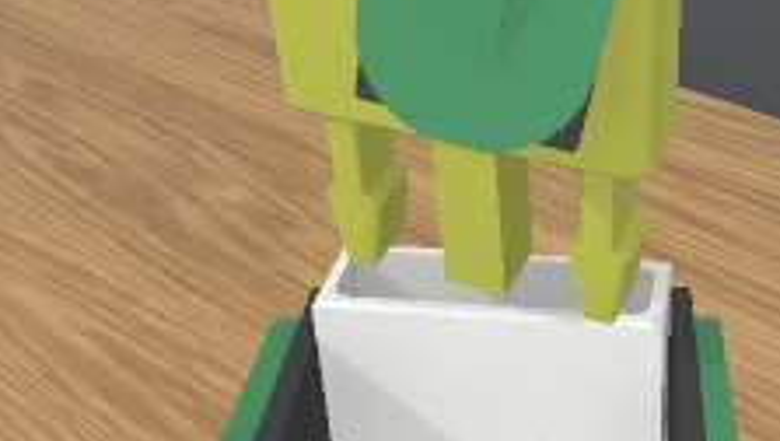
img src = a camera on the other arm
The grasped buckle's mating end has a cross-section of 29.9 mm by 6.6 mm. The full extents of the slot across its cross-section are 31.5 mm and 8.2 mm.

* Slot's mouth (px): (495, 281)
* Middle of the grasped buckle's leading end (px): (490, 270)
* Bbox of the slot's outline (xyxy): [330, 249, 655, 315]
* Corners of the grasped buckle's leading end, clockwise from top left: (379, 219), (636, 279), (612, 326), (346, 260)
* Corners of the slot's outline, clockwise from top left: (354, 249), (655, 267), (648, 315), (330, 295)
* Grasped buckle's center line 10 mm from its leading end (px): (483, 185)
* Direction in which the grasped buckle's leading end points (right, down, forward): [0.00, 0.81, 0.59]
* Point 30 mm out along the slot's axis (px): (479, 1)
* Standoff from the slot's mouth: 5.3 mm
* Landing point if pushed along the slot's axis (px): (492, 315)

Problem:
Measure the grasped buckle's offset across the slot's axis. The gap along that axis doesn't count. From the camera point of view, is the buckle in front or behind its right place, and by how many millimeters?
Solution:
In front, 5.8 mm

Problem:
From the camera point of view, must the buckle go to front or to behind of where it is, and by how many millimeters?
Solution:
To behind, 5.8 mm

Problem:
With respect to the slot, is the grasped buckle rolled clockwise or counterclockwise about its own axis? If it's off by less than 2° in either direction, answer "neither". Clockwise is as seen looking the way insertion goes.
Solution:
Clockwise

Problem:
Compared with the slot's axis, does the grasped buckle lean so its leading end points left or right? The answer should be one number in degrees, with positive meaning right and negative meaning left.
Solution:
1

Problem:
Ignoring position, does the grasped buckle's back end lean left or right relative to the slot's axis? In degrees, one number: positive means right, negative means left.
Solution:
-1

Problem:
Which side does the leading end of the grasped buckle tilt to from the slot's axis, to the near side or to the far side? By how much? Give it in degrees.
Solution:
Far side, 7°

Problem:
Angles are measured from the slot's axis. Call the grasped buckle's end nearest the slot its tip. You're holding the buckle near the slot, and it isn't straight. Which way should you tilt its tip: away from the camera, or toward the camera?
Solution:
toward
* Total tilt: 7°
